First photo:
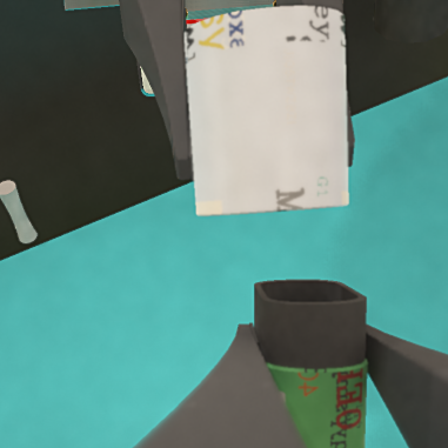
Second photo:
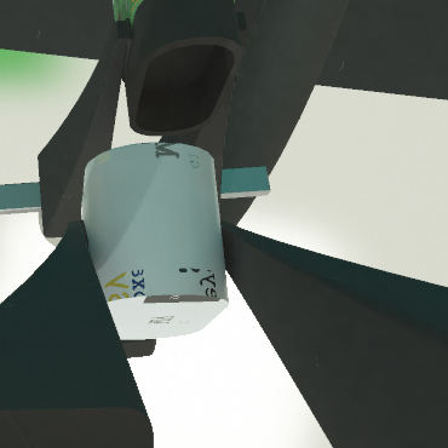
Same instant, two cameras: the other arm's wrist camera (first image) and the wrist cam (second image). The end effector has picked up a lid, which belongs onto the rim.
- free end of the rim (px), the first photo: [305, 290]
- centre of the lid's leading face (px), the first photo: [266, 210]
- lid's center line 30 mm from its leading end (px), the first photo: [258, 56]
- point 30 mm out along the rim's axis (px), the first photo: [306, 155]
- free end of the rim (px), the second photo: [181, 93]
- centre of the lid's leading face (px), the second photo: [141, 188]
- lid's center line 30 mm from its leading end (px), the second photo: [150, 311]
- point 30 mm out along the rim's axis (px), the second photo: [199, 213]
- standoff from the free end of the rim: 18.4 mm
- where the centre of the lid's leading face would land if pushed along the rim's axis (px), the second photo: [133, 119]
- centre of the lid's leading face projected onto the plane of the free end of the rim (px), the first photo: [266, 297]
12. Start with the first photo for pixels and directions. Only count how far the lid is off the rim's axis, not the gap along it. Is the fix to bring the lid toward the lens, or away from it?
Away from the lens, 13.2 mm.
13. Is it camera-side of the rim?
Yes.
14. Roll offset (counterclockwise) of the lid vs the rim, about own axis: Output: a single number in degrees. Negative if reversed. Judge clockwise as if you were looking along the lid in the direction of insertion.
0
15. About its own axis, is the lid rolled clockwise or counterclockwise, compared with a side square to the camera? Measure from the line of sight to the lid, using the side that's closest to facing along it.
counterclockwise
